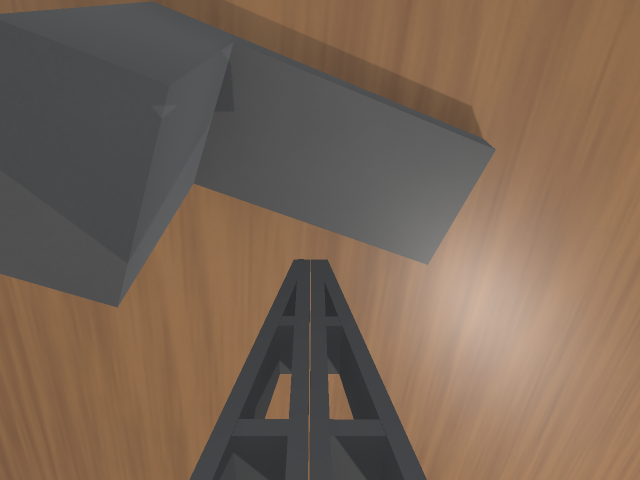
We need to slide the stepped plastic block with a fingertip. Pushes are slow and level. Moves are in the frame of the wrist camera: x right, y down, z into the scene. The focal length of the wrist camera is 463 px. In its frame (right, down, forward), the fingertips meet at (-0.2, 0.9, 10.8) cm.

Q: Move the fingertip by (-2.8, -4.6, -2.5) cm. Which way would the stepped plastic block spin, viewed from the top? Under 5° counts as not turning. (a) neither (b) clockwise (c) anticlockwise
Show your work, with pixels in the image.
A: The push goes from (310, 279) to (147, 33).
In the image, it goes mostly up.
The center of mass is at (220, 139). Projected to the push's height, it's at (199, 172).
The push's line passes right of the center of mass.
Pushing up, right of the center of mass, turns it counterclockwise.
Answer: c
